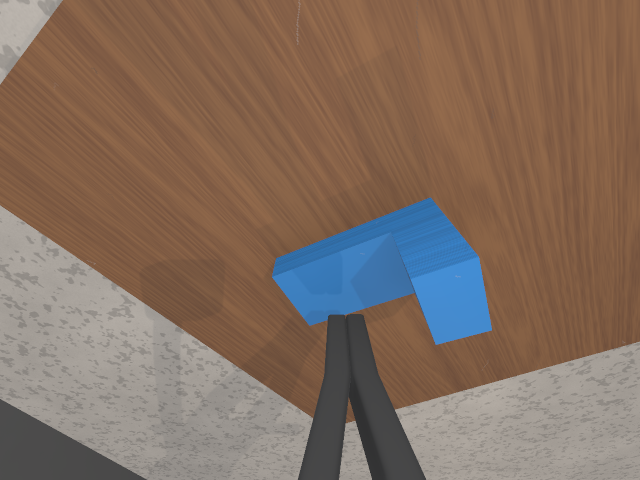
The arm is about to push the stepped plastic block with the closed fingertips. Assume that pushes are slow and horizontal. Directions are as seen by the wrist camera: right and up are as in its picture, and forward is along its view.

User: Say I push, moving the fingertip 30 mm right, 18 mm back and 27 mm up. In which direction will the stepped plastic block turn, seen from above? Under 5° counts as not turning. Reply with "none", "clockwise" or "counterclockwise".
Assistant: none

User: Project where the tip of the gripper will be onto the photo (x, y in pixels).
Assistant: (425, 277)

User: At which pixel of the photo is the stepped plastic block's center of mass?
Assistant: (386, 271)

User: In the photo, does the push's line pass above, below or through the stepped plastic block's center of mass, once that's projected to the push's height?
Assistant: Through it
